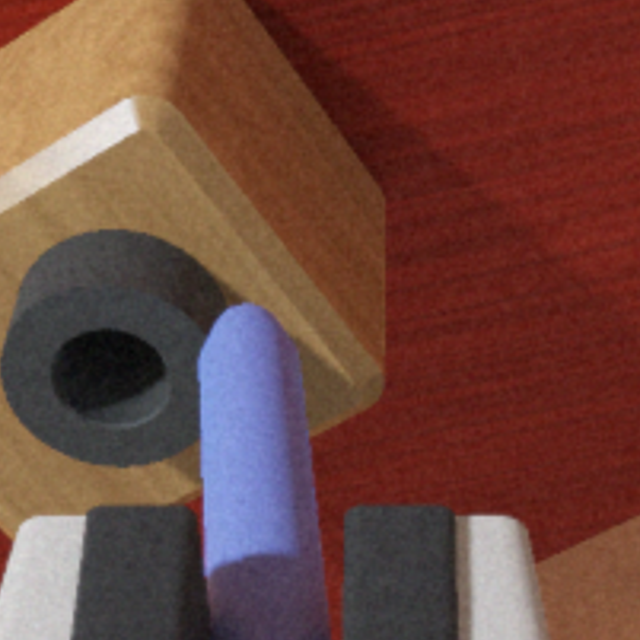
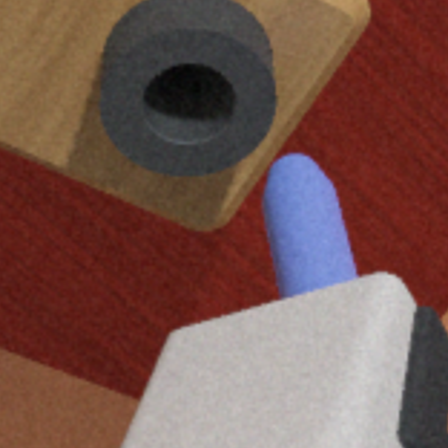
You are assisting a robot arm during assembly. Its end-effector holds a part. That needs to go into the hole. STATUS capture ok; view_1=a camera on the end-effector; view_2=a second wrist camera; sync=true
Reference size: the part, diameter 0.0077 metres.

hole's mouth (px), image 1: [111, 379]
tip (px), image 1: [247, 333]
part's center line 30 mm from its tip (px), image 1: [264, 570]
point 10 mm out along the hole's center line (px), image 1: [96, 453]
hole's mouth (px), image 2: [189, 104]
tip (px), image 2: [293, 174]
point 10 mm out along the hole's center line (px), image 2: [190, 156]
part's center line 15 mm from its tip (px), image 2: [314, 266]
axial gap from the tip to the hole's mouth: 0.0025 m
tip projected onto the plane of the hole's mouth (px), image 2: [291, 161]
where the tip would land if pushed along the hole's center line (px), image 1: [249, 316]
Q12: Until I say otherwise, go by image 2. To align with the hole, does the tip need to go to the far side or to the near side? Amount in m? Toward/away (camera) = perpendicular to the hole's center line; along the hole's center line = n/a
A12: near side, 0.0081 m
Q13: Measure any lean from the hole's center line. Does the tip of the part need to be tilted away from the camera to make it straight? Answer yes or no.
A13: yes
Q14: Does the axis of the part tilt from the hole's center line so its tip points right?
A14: no
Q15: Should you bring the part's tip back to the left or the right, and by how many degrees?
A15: The right, 4°
